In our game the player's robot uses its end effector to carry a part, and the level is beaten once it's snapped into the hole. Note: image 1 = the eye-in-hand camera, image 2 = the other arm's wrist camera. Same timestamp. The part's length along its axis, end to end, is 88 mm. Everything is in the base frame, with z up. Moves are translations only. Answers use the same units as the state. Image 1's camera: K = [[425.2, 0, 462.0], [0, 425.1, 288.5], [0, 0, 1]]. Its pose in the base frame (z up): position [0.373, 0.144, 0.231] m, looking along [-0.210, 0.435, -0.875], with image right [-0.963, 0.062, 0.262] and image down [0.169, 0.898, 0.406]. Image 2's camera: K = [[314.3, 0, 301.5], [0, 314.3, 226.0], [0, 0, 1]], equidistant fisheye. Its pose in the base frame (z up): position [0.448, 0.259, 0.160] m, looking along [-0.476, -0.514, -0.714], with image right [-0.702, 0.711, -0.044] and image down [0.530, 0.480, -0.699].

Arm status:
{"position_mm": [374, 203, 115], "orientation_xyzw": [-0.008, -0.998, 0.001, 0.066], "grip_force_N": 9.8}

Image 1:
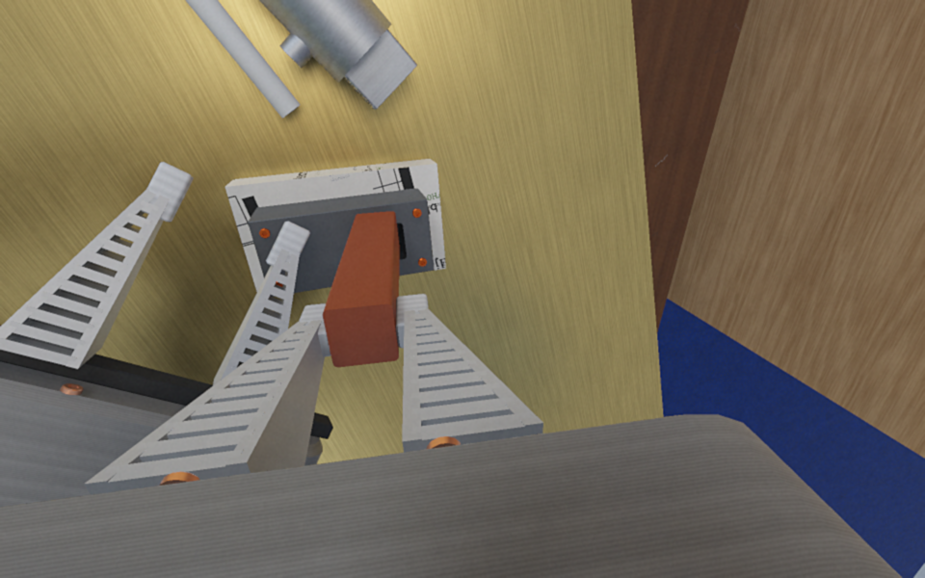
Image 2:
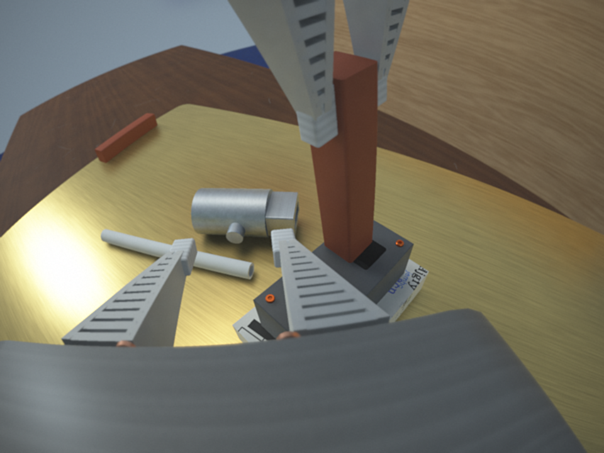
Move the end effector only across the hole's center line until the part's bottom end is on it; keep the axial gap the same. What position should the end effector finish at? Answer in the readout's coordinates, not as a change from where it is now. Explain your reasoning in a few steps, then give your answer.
Now at [374, 203, 115]
Move by [-3, 7, 0]
x: 374 - 3 = 371
y: 203 + 7 = 210
z: 115 + 0 = 115
Answer: [371, 210, 115]

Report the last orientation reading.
[-0.008, -0.998, 0.001, 0.066]
